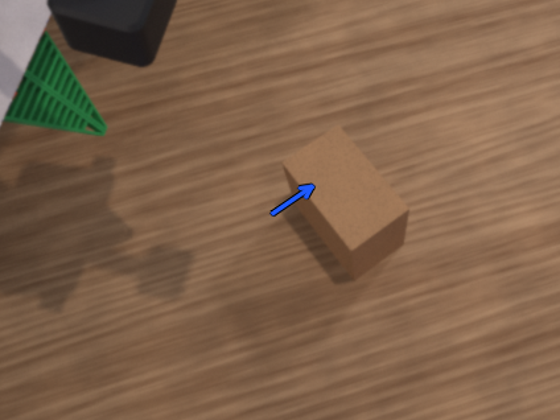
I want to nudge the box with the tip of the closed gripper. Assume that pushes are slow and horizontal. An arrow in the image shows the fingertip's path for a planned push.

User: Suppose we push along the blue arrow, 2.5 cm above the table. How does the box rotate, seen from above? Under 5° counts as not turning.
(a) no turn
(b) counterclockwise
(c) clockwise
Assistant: c
